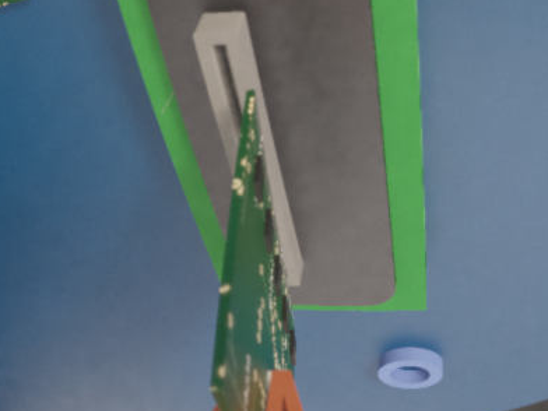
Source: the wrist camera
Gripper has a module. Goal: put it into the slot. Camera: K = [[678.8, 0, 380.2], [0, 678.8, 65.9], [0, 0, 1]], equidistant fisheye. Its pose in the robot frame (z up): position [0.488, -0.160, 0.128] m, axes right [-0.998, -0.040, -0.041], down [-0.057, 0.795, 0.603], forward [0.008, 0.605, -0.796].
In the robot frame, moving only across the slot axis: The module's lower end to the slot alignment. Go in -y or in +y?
-y
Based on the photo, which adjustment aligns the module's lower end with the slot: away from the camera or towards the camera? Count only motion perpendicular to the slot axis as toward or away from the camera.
towards
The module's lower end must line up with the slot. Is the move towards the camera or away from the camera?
towards
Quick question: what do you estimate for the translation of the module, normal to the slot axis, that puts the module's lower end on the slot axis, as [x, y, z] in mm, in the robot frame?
[5.5, -4.1, 0.0]
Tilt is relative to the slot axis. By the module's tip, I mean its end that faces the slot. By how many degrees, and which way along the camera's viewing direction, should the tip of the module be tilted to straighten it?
4.6° toward the camera
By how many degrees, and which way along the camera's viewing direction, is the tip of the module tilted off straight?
4.6° away from the camera
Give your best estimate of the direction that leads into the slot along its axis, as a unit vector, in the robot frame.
[0.00, 0.00, -1.00]
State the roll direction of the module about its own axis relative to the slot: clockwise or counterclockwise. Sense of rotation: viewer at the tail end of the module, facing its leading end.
clockwise
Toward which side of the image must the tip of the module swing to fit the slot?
Right
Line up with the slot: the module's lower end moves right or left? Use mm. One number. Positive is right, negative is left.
-6.3
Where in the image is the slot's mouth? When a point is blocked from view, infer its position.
(253, 182)
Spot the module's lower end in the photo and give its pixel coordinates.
(273, 225)
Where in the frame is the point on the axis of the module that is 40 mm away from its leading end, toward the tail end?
(266, 384)
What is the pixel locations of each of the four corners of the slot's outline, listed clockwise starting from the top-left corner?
(213, 50), (224, 50), (285, 276), (277, 276)
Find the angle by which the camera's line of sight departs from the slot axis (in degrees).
48.6°
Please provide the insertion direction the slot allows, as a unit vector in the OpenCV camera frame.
[0.04, -0.60, 0.80]
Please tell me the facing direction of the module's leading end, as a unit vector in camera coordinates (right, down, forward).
[-0.07, -0.56, 0.83]
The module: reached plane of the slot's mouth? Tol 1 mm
no
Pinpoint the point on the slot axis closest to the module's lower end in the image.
(247, 211)
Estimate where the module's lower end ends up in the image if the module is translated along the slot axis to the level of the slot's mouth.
(279, 196)
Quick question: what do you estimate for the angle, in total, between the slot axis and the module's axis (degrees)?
7.2°
